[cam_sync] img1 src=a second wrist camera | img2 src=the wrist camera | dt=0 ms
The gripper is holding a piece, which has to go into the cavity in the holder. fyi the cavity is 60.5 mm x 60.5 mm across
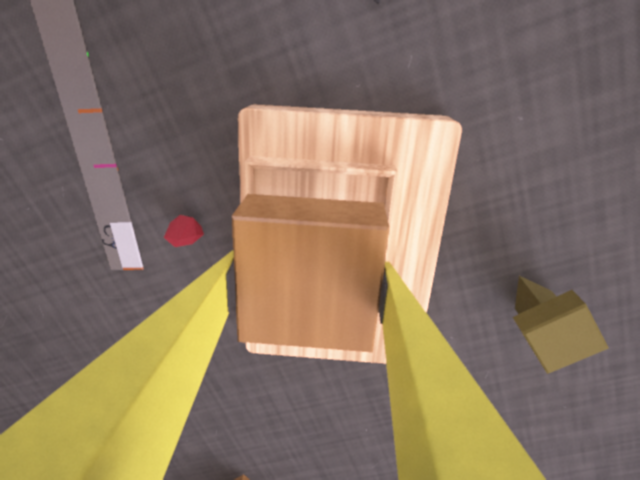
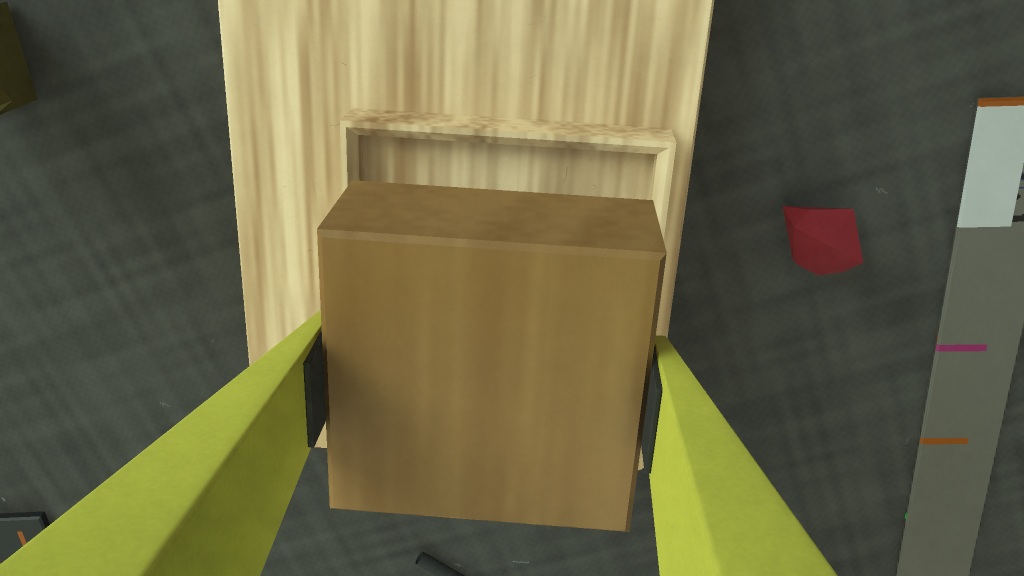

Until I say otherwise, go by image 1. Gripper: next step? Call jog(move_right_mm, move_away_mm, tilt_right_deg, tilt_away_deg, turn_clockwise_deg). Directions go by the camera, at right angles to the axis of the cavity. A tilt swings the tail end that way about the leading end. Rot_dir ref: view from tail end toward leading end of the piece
jog(0.5, -1.2, 0, 0, 0)
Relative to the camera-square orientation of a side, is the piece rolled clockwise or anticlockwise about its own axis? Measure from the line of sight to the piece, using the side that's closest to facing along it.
Anticlockwise
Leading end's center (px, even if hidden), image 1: x=312, y=257
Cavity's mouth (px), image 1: x=317, y=236
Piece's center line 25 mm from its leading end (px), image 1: x=307, y=288
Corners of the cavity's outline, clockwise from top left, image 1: x=252, y=169, x=389, y=178, x=374, y=295, x=254, y=286
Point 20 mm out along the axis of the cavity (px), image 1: x=314, y=255
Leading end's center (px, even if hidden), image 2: x=495, y=322
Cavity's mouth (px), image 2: x=499, y=284
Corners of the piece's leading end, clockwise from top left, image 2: x=358, y=184, x=646, y=203, x=617, y=444, x=364, y=425
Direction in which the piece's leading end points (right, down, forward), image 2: [0.06, -0.42, 0.91]
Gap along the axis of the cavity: 19.7 mm
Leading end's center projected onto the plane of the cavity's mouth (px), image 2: x=502, y=280
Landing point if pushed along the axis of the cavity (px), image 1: x=315, y=238
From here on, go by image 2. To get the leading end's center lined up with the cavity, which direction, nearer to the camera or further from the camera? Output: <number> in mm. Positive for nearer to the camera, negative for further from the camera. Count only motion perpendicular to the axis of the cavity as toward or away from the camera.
-1.2
